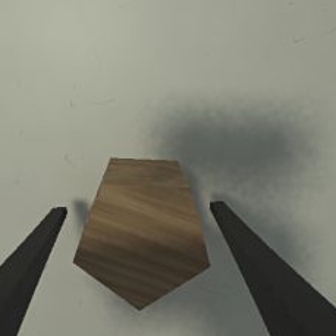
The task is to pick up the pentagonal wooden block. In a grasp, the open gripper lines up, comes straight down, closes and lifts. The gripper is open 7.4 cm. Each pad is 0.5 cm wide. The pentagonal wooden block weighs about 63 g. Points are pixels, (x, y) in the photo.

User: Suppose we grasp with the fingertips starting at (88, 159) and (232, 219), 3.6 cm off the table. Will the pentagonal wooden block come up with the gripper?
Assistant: No.
